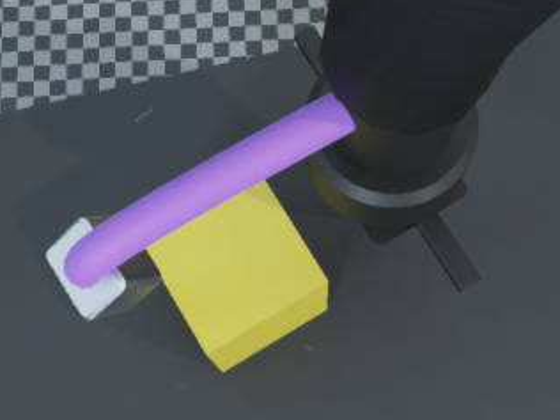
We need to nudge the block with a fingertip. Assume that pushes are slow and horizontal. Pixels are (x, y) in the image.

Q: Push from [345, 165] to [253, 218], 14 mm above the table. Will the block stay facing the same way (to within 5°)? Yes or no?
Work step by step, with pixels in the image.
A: In the image, it goes mostly left.
The center of mass is at [239, 276]. Projected to the push's height, it's at [242, 284].
The push's line passes above the center of mass.
Pushing left, above the center of mass, turns it counterclockwise.
Answer: No
